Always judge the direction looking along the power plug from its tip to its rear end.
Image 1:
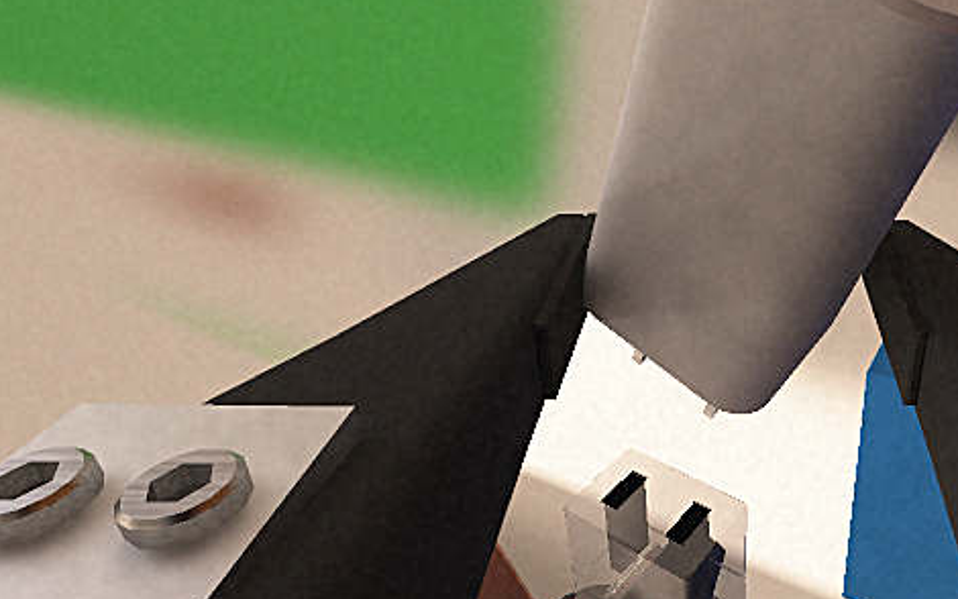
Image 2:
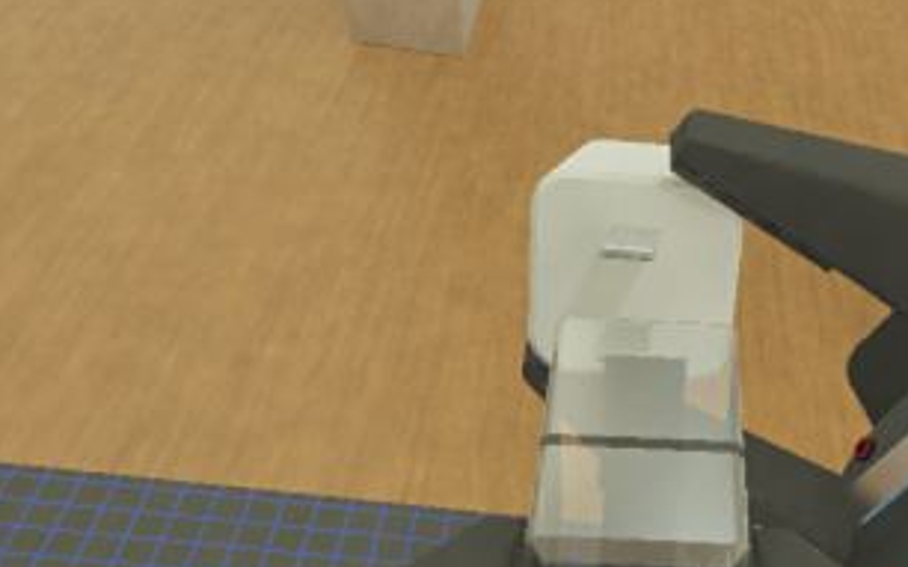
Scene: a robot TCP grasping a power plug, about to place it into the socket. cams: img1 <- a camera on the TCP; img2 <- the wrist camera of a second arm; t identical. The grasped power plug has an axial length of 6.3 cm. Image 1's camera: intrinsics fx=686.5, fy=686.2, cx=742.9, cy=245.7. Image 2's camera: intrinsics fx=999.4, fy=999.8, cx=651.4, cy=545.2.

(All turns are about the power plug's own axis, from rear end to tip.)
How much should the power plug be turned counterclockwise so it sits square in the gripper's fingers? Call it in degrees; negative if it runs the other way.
-32

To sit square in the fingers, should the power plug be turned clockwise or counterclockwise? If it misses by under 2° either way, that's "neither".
Clockwise
